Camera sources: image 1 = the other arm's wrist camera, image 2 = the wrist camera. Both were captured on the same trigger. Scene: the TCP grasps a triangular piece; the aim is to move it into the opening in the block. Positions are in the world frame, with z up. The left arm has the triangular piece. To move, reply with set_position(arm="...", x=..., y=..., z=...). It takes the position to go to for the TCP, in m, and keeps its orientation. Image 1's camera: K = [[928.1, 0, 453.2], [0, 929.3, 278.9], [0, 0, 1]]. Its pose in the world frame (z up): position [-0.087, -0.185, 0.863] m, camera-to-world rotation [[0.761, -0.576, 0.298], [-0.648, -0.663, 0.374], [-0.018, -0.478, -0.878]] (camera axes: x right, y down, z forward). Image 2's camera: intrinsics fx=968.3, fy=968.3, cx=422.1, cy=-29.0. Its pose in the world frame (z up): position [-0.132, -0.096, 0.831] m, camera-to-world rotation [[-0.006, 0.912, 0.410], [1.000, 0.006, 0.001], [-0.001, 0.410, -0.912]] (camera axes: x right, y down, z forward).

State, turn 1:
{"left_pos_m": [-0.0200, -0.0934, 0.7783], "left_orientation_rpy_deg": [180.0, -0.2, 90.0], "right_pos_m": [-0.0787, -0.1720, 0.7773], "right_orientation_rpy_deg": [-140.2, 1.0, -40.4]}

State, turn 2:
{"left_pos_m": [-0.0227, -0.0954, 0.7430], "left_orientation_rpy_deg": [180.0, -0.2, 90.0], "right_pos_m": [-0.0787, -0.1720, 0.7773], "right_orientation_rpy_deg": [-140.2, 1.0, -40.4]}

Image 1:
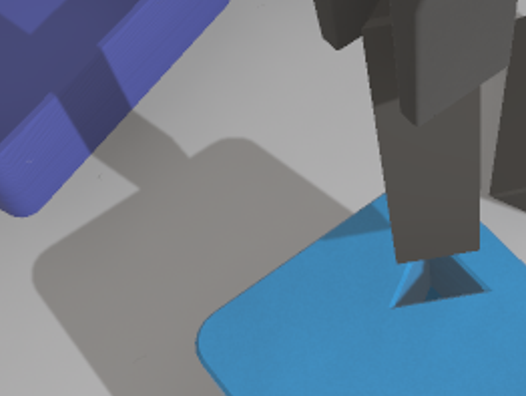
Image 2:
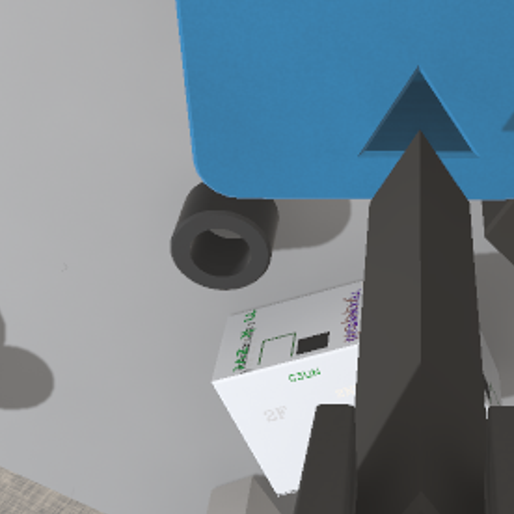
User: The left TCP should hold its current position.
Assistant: set_position(arm="left", x=-0.0227, y=-0.0954, z=0.7430)
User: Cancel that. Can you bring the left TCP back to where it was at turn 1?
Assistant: set_position(arm="left", x=-0.0200, y=-0.0934, z=0.7783)
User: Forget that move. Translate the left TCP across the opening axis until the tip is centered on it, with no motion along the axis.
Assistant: set_position(arm="left", x=-0.0234, y=-0.0956, z=0.7430)
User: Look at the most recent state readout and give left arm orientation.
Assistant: [180.0, -0.2, 90.0]
